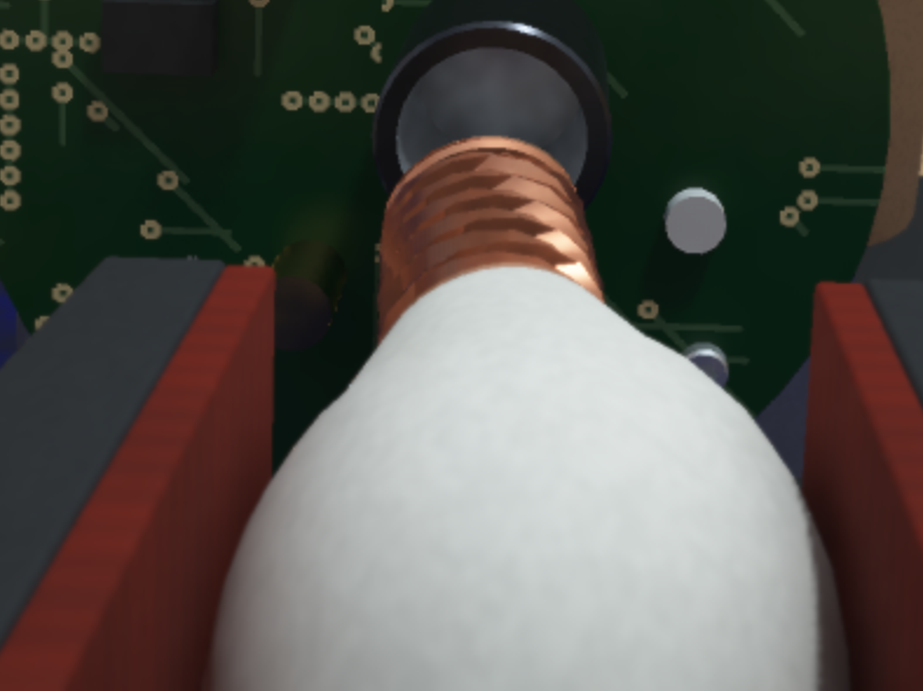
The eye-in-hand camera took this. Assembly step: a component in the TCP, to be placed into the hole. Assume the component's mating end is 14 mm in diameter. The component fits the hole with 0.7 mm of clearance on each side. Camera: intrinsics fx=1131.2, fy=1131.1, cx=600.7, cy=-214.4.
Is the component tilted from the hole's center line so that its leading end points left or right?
Left
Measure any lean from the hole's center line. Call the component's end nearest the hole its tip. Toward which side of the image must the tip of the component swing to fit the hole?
Right
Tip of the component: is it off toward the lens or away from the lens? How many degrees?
Toward the lens, 8°
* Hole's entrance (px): (492, 140)
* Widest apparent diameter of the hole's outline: 191 px
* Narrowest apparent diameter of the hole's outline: 182 px
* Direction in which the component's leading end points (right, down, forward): [-0.17, -0.26, 0.95]
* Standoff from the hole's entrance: 0.0134 m
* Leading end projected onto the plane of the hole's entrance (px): (495, 140)
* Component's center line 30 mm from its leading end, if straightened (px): (426, 556)
